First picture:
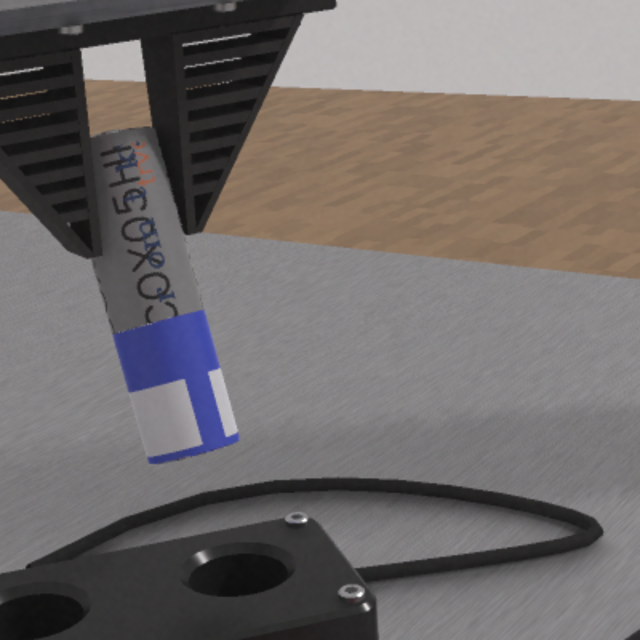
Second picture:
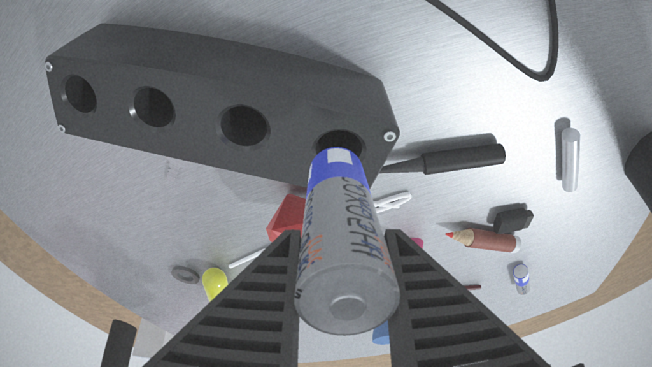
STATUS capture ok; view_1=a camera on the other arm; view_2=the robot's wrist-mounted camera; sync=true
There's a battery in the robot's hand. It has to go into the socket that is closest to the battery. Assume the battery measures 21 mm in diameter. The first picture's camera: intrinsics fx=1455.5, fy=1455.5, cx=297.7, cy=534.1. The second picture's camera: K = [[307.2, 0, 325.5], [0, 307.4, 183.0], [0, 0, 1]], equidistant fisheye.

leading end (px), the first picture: [194, 452]
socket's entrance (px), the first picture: [237, 568]
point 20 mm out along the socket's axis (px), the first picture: [229, 487]
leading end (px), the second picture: [336, 172]
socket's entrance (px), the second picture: [338, 151]
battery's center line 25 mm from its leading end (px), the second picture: [338, 201]
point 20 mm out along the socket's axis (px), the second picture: [340, 180]
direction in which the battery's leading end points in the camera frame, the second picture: [0.00, -0.40, 0.92]
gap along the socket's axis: 25.8 mm
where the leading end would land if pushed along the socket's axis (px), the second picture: [334, 134]
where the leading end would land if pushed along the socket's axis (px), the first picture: [206, 556]
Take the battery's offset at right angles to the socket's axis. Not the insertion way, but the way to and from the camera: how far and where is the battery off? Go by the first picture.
7.8 mm too far from the camera
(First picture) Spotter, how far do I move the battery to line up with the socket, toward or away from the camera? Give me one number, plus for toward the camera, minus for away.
+7.8 mm
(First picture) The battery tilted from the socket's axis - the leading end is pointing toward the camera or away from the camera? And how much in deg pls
toward, 18.1°
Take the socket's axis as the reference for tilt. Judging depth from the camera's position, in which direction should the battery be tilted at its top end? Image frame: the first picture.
Toward the camera's position
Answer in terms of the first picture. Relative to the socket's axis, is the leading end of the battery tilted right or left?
right
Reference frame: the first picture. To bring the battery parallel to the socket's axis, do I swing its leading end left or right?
left
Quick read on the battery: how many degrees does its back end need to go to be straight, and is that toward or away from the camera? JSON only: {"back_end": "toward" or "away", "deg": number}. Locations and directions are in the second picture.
{"back_end": "away", "deg": 20.3}
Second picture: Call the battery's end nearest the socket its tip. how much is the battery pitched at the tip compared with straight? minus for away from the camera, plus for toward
-20.3°
